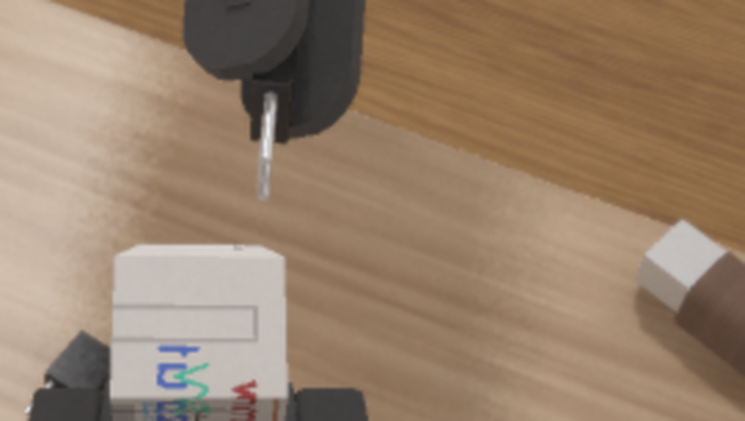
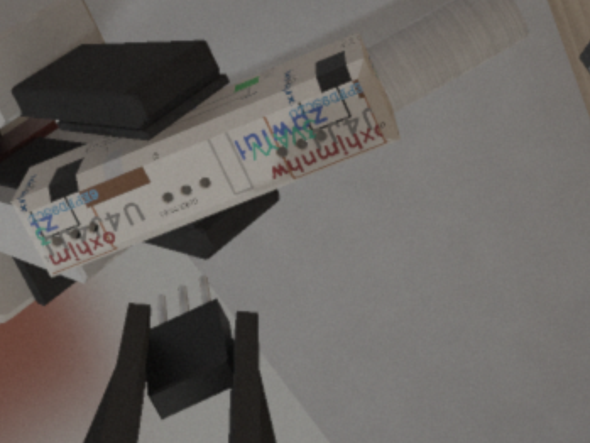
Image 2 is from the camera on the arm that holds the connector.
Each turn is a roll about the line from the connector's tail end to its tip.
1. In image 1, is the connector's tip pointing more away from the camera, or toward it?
Toward
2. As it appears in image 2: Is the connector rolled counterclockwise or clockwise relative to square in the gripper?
Counterclockwise
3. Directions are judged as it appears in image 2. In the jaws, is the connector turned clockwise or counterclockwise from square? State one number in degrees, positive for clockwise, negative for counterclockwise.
-28
